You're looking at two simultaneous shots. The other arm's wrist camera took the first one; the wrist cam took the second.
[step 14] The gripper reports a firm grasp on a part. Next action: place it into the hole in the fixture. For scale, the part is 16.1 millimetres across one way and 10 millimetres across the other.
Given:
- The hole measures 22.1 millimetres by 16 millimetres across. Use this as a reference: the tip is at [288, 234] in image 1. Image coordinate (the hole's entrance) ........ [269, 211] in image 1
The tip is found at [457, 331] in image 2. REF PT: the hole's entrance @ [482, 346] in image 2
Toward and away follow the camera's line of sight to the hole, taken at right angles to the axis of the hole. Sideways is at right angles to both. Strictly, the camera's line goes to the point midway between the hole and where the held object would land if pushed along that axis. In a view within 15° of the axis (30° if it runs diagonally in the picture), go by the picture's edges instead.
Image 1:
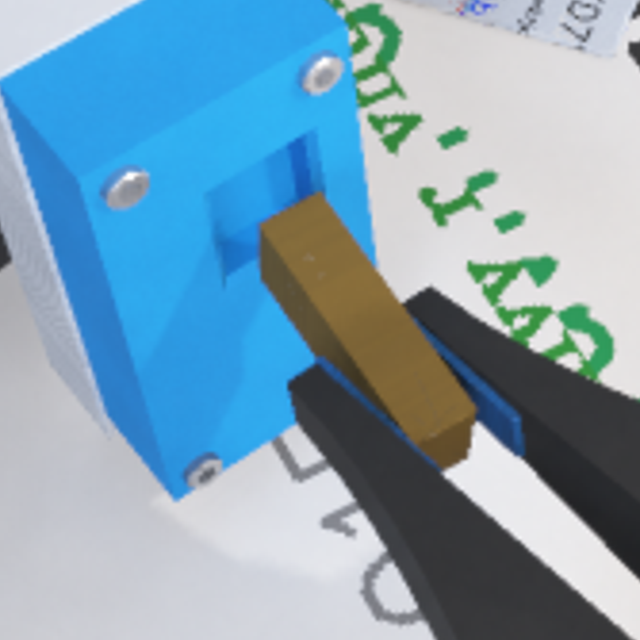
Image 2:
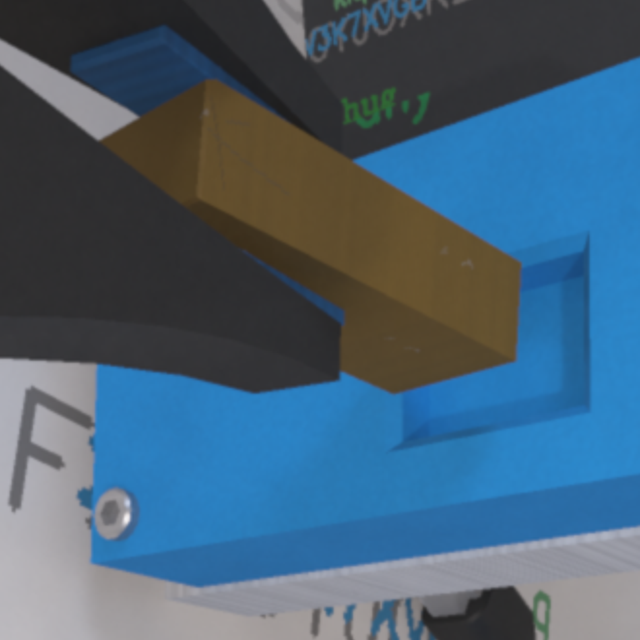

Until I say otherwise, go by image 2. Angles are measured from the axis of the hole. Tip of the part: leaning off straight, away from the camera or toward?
Toward
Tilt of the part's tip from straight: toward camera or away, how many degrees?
Toward, 8.0°
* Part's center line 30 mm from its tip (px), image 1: [405, 398]
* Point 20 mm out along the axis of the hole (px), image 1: [351, 305]
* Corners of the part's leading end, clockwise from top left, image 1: [257, 222], [319, 189], [318, 244], [258, 277]
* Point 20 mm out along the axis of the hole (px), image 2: [369, 281]
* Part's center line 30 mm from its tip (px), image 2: [230, 215]
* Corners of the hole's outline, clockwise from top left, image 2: [396, 296], [577, 246], [578, 401], [395, 439]
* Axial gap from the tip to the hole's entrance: 4.8 mm
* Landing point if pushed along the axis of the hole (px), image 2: [482, 346]
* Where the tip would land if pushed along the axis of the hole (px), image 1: [269, 211]
